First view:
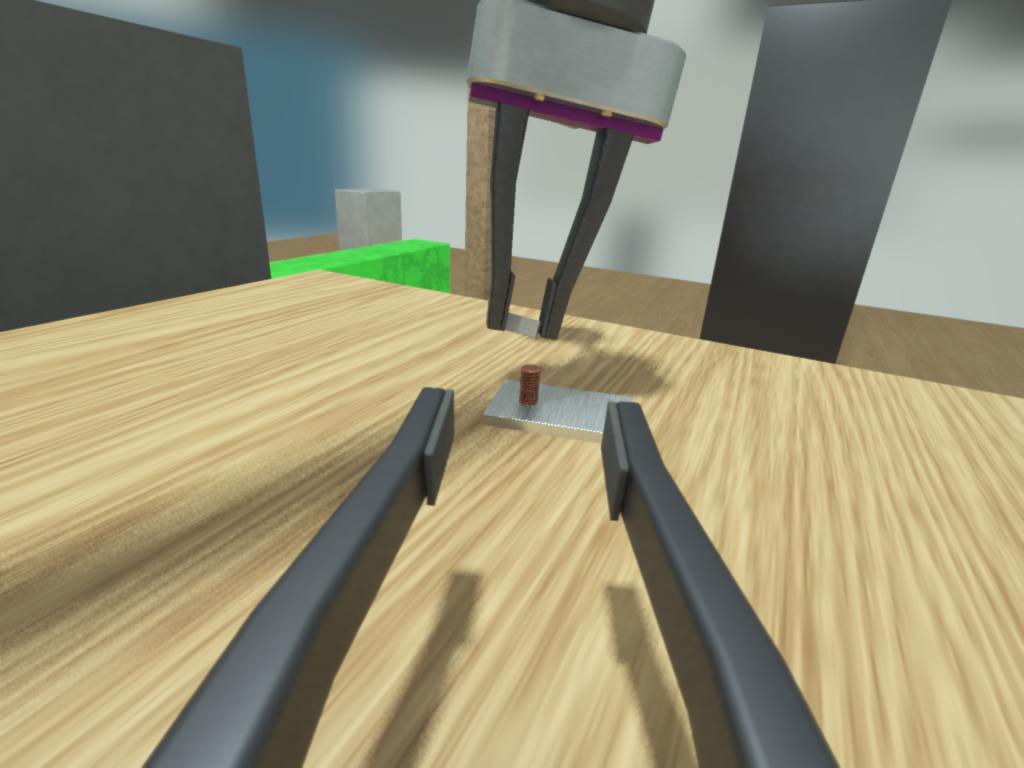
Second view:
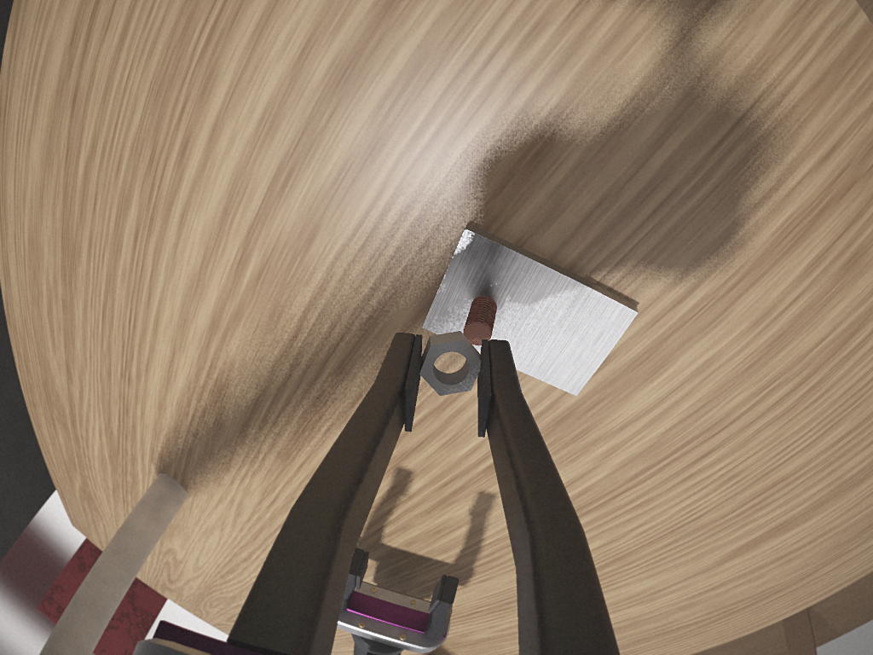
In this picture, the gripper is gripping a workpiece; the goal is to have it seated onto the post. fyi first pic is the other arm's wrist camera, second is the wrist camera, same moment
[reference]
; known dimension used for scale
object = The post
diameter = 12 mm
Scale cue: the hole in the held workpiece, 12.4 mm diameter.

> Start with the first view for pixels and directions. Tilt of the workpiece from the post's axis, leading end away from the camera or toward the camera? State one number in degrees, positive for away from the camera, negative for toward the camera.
-17
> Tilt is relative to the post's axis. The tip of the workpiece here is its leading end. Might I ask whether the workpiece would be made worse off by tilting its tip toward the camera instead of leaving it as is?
Yes
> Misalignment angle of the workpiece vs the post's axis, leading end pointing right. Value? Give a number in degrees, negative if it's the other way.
-12
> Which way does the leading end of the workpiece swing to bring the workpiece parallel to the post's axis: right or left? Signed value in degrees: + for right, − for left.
12
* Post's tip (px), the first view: x=530, y=367
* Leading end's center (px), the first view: x=520, y=334
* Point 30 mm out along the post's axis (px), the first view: x=534, y=319
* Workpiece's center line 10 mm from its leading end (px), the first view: x=524, y=317
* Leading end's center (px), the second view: x=449, y=357
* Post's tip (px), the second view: x=477, y=334
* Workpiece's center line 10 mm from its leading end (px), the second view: x=451, y=368
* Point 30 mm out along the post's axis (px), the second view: x=464, y=380
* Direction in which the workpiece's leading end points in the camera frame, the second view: [-0.04, -0.31, 0.95]
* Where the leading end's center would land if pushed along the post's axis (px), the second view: x=459, y=328
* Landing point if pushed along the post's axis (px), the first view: x=517, y=366
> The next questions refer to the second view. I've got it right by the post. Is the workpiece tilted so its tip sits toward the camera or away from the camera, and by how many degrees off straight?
Tip away from the camera, 17°
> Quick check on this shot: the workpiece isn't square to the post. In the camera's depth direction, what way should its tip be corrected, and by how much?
Toward the camera, 17°
